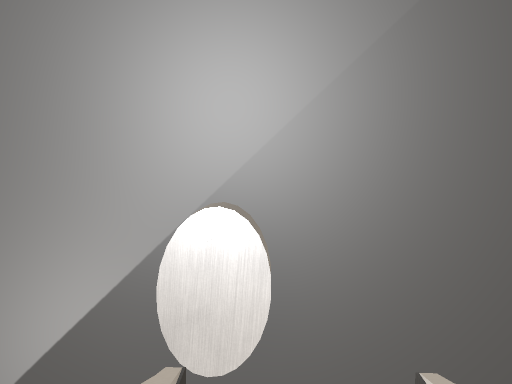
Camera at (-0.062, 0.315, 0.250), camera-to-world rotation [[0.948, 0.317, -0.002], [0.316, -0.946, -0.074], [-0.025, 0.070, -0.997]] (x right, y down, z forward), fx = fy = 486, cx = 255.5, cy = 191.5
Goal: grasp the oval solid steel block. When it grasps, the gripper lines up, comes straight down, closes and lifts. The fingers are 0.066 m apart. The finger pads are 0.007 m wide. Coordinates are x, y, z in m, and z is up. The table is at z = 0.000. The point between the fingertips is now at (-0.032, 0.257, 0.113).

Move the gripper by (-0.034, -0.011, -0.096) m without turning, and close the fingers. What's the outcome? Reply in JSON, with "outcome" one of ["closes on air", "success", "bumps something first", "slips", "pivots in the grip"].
{"outcome": "success"}

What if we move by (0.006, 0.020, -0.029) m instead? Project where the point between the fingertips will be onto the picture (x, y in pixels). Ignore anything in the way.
(330, 294)
